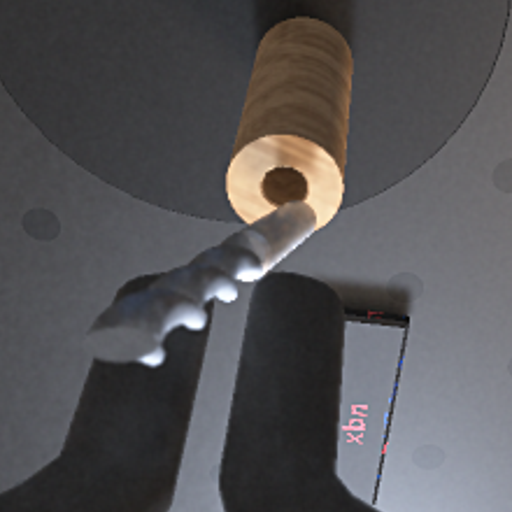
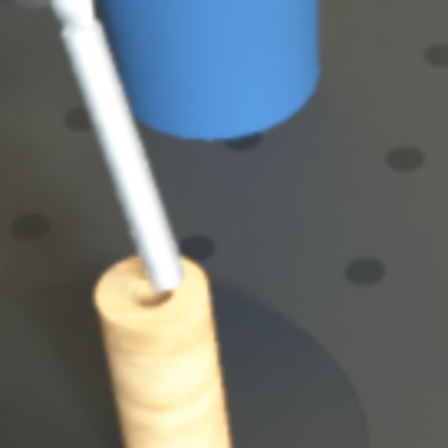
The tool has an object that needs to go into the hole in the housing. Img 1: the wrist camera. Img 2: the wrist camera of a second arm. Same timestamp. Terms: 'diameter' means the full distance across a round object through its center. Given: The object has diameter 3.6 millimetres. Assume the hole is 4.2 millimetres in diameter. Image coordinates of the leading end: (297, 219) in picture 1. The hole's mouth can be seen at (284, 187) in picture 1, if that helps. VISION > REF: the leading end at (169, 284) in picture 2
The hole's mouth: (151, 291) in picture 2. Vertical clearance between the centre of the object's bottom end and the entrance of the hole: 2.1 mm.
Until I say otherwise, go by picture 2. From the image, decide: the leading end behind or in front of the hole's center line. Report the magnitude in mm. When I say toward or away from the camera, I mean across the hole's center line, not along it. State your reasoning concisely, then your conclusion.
Picture 2: leading end at (169, 284), hole at (151, 291)
Picture 1: leading end at (297, 219), hole at (284, 187)
Let g be the gap along the axis, d the offset away from picture 2's camera, and s the offset to the right in picture 2
s ≈ 1.8 mm
In picture 2 it looks 0.4 mm out along the axis: 0.75 g + 0.66 d = 0.4
In picture 1 it looks 2.7 mm out along the axis: 0.49 g - 0.87 d + 0.06 s = 2.7
Solving: g = 2.1 mm, d = -1.8 mm
So: 1.8 mm in front
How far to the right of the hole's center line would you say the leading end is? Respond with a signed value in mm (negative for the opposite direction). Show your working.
Leading end at (169, 284), hole at (151, 291)
Gap along the axis ≈ 2.1 mm
Pushed straight in, it lands at (171, 301)
Its miss has a component of 18.2 px to the right
Scale that way ≈ 10.42 px/mm
Offset = 18.2 / 10.42 = 1.7 mm
So: 1.7
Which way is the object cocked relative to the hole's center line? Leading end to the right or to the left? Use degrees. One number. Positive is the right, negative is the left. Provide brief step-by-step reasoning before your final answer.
Leading end at (169, 284)
20 mm back along its center line: (97, 79)
If it were straight, that would be at (141, 110)
The difference has a component of 38.5 px to the left
At about 11.24 px/mm, that's 38.5 / 11.24 = 3.4 mm
Its tail end leans asin(3.4 / 20) = 10° that way, so its leading end points to the right
So: 10
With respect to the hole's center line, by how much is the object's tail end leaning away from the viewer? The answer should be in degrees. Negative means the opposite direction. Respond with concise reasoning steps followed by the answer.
If it were straight, the object would be seen about 49° from end-on
It's seen about 72° from end-on
Its tail end leans 72 - 49 = 23° away from the viewer, so its leading end points toward the viewer
So: 23
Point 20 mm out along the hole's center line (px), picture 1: (264, 312)
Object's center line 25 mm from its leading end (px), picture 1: (245, 256)
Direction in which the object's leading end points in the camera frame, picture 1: [0.07, -0.17, 0.98]
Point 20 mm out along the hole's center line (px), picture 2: (123, 120)
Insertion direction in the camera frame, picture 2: [0.03, 0.58, 0.81]
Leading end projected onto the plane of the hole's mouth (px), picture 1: (299, 207)
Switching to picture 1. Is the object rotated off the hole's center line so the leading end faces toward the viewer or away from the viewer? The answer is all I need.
Away
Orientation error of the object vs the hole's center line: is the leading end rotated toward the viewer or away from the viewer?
Away
